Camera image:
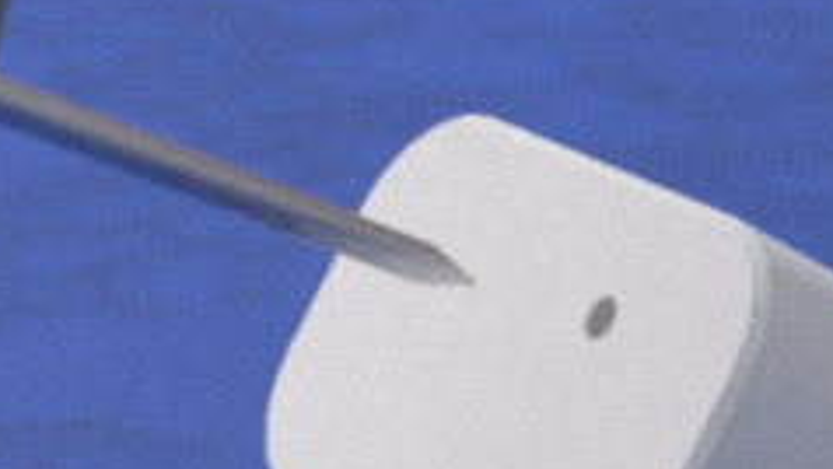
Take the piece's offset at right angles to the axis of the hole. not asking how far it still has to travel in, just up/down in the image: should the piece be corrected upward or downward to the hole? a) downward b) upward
b
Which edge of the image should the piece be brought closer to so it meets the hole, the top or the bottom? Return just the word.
top
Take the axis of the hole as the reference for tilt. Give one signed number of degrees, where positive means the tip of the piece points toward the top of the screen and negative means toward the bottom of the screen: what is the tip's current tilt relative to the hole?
6
